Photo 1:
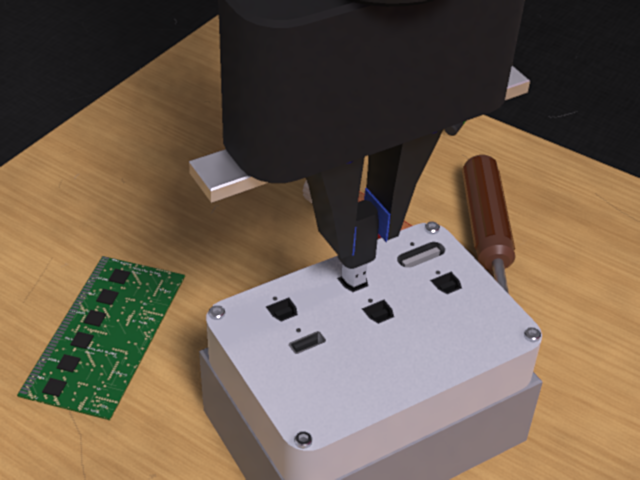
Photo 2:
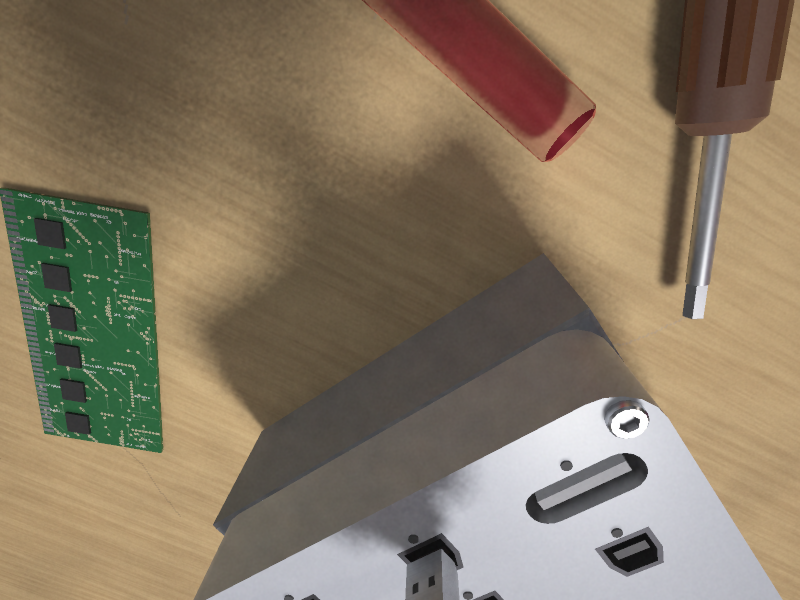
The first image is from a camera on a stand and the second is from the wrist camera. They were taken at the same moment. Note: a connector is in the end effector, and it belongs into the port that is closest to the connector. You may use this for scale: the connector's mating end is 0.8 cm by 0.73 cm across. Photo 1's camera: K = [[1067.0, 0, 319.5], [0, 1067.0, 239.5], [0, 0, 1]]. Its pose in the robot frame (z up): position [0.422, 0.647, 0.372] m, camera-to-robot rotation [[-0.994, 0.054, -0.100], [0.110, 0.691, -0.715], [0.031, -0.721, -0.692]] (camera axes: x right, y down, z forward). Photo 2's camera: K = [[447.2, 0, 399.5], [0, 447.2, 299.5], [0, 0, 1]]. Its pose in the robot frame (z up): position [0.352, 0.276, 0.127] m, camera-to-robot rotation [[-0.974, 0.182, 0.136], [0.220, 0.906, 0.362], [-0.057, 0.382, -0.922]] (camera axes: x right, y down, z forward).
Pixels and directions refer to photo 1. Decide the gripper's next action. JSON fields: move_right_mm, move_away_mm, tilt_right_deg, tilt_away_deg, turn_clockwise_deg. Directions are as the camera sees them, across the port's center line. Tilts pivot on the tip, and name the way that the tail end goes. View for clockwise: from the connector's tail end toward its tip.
{"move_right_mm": -0.2, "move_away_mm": 0.0, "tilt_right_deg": 0, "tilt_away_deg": 0, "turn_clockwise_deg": 0}
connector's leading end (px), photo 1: [355, 278]
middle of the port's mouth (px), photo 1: [354, 281]
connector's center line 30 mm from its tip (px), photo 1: [359, 223]
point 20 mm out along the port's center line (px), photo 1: [357, 245]
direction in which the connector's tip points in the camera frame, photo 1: [-0.03, 0.72, 0.69]
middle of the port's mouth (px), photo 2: [433, 559]
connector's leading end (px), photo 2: [434, 566]
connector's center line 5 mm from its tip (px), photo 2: [435, 592]
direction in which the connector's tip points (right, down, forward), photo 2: [0.06, -0.38, 0.92]
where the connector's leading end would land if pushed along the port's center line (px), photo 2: [434, 559]
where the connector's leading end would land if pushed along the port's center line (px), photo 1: [354, 281]
